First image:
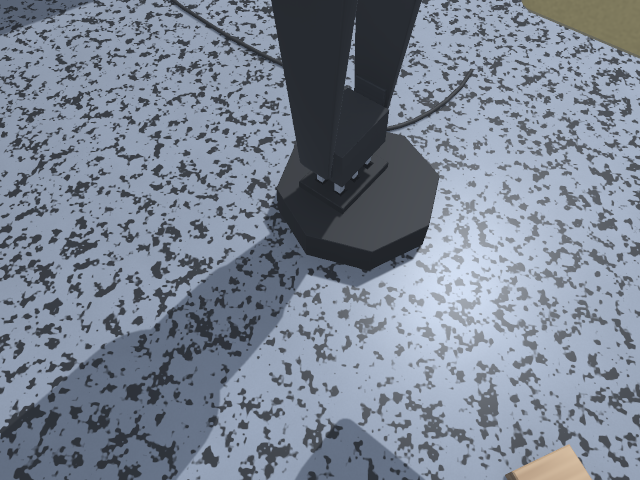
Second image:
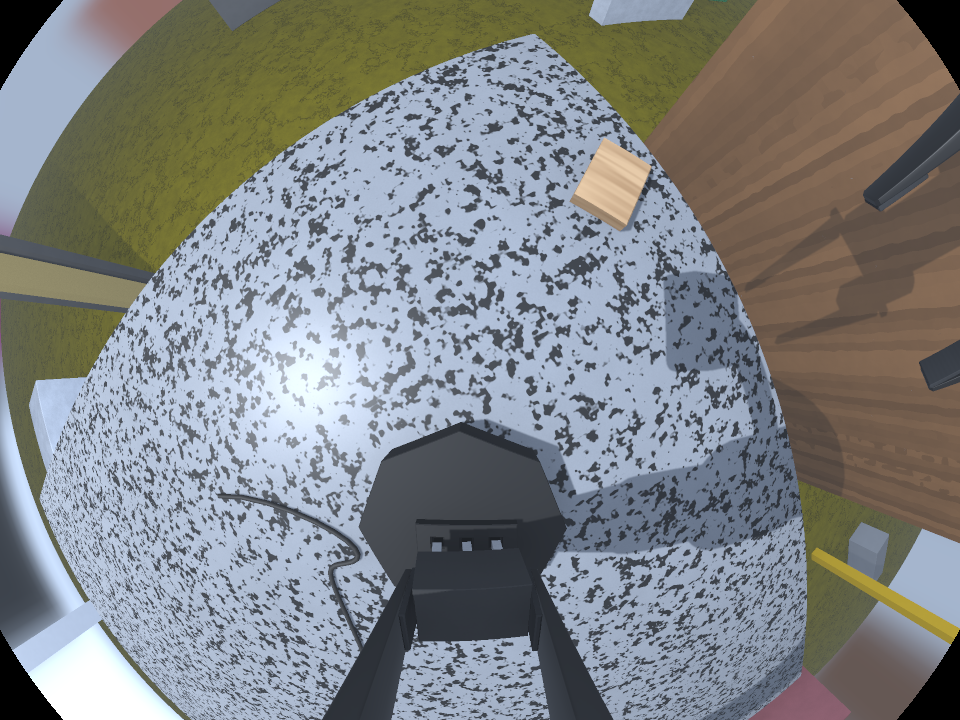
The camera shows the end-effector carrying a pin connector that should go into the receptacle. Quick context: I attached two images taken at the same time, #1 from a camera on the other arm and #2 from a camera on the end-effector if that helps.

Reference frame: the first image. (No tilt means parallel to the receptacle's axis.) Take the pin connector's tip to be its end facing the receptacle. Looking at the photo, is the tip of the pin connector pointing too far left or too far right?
It's pointing too far right.

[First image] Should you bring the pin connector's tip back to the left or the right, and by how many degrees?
The left, 2°

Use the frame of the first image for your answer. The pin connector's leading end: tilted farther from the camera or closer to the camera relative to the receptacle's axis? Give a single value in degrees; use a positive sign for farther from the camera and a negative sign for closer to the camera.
4

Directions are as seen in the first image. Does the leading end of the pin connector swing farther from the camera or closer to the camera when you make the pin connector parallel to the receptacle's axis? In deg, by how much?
4° closer

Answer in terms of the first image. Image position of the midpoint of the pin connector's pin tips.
[344, 169]

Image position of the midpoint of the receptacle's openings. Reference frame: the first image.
[344, 171]

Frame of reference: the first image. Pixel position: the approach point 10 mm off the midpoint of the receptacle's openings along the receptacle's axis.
[345, 158]

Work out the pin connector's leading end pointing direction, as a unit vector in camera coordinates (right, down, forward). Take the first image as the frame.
[0.05, 0.48, 0.87]

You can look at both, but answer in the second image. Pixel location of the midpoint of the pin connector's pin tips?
[466, 557]

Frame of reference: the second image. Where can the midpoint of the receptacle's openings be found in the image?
[466, 555]

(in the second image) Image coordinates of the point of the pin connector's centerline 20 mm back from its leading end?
[469, 585]

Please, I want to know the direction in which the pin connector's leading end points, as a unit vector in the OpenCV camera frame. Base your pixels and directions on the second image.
[-0.09, -0.01, 1.00]

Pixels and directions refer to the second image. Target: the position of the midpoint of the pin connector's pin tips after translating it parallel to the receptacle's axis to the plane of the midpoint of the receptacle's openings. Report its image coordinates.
[466, 555]

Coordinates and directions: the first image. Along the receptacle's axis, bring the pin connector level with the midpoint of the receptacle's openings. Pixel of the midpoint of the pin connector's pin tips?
[344, 171]

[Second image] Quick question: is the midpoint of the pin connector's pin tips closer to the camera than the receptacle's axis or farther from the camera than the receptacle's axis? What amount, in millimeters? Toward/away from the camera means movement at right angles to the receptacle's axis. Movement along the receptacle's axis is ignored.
0.2 mm farther
